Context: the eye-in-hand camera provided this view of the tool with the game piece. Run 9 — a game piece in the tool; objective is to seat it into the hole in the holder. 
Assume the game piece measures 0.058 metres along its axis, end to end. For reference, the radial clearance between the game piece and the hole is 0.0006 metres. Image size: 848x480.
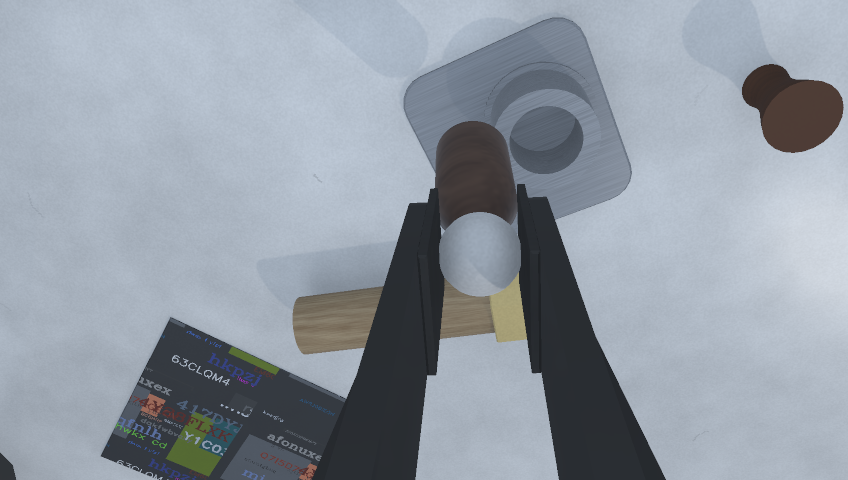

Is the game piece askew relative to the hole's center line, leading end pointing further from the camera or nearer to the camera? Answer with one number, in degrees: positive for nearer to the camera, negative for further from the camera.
1

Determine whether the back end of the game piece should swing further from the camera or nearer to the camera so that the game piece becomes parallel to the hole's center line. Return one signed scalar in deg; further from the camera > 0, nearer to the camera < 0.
-1

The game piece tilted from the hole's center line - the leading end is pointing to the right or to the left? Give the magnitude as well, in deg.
2° left

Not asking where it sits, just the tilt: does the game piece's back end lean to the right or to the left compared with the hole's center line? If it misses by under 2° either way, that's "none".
none

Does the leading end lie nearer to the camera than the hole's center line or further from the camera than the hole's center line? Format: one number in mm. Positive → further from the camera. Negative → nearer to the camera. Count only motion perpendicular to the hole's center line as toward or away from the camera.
-4.0

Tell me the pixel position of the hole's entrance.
[546, 141]

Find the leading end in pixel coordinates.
[471, 154]

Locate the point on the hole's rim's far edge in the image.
[549, 173]

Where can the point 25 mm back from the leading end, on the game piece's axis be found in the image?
[475, 198]

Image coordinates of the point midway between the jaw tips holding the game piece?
[479, 236]

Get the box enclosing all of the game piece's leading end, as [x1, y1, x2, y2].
[437, 121, 506, 184]

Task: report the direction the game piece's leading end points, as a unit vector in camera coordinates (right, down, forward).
[0.03, -0.54, 0.84]

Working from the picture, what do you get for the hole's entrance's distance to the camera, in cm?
19.6 cm

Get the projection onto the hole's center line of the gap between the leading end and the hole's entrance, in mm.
10.4

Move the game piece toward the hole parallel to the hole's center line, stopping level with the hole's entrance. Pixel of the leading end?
[471, 139]

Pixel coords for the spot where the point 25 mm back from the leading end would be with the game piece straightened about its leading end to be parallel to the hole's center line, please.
[472, 196]
